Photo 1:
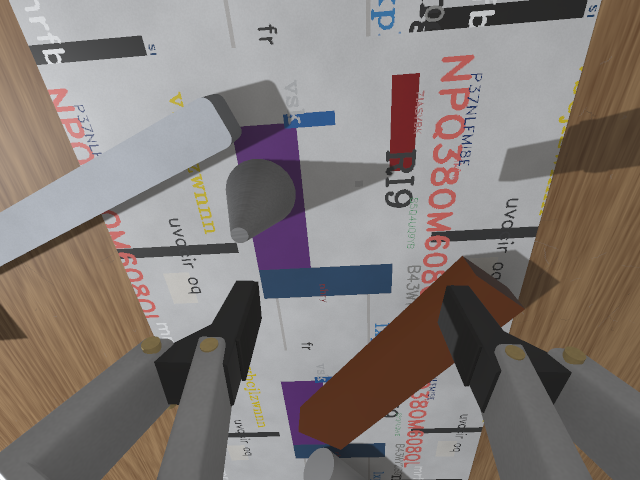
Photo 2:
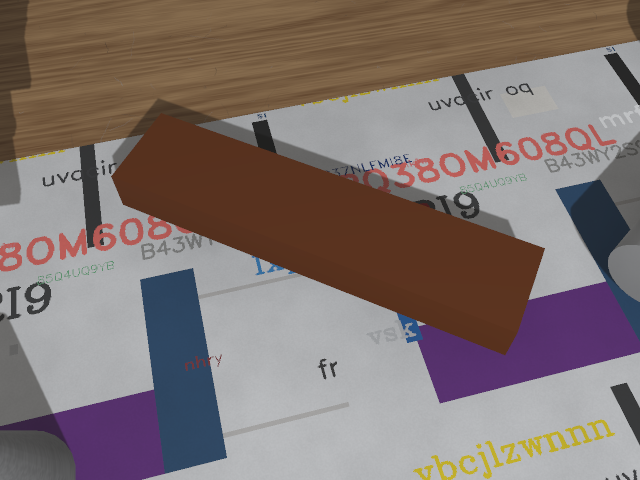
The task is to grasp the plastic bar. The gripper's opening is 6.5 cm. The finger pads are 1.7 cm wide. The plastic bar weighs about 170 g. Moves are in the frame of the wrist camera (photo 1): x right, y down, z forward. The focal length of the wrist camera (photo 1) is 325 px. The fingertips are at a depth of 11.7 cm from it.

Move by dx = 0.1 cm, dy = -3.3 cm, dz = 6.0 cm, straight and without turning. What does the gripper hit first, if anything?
The steel cone

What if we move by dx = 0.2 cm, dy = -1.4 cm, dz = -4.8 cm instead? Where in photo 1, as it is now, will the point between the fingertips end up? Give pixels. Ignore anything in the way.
[383, 281]

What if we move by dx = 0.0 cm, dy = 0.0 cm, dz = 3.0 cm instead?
[344, 289]
